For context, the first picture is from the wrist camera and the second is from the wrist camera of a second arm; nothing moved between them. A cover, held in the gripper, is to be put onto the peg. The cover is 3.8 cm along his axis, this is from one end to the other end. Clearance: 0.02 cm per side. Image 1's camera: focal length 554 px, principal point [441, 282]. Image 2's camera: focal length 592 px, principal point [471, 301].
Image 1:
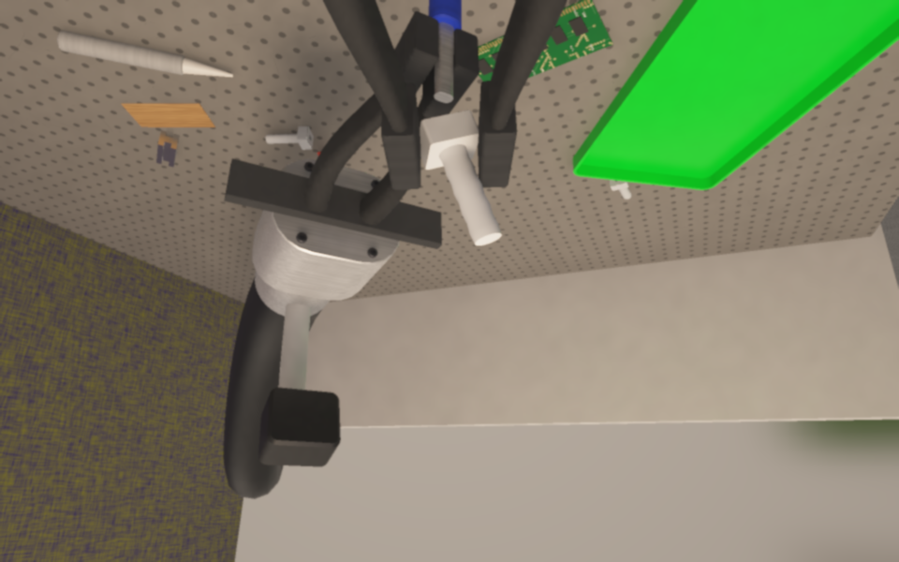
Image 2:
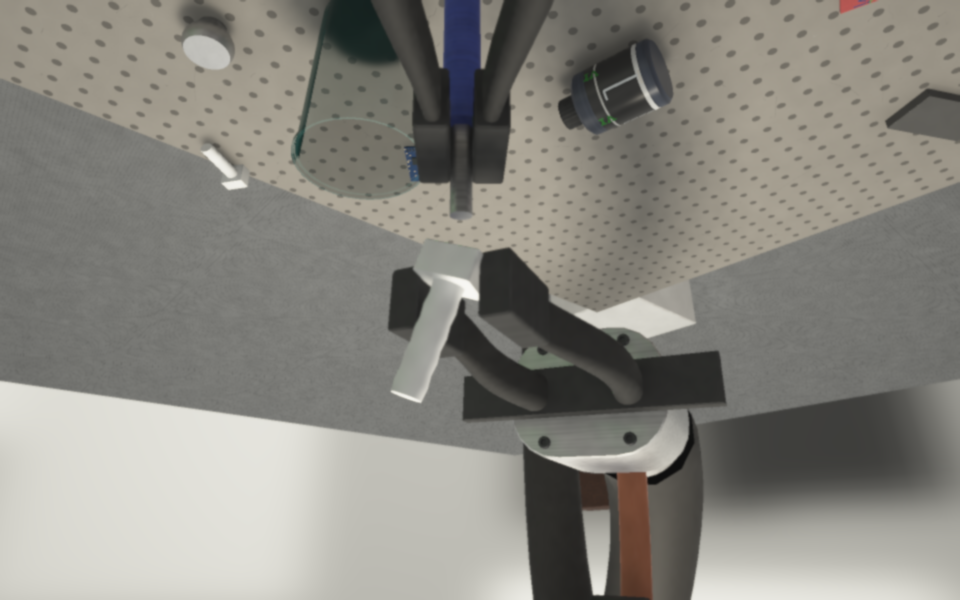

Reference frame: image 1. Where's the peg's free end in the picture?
[443, 97]

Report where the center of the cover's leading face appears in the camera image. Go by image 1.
[443, 128]

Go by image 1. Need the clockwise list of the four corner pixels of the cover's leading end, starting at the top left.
[421, 119], [471, 108], [463, 136], [416, 147]

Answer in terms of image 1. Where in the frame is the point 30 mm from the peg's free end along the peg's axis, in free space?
[442, 182]

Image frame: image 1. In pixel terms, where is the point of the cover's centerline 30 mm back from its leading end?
[478, 214]

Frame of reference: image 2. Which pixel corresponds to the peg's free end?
[460, 215]

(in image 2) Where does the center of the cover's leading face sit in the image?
[460, 255]

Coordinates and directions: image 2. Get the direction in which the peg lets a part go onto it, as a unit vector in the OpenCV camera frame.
[0.00, -0.93, 0.37]

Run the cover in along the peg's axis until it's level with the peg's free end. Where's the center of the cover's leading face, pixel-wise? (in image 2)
[461, 215]

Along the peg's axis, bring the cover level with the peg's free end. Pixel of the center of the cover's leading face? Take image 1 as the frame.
[443, 97]

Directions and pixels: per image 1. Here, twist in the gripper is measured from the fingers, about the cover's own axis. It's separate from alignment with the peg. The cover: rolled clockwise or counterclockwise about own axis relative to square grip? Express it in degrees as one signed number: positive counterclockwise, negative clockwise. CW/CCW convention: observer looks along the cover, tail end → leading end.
-10

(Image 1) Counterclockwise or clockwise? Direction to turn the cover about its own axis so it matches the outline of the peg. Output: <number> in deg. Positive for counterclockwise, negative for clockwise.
-19

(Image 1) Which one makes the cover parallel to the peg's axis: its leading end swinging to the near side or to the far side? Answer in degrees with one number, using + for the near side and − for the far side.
-3

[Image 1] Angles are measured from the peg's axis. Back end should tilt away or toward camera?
toward

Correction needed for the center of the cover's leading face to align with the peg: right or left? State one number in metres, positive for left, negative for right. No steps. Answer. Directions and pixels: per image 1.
0.000

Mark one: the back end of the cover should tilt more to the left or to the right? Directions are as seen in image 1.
left
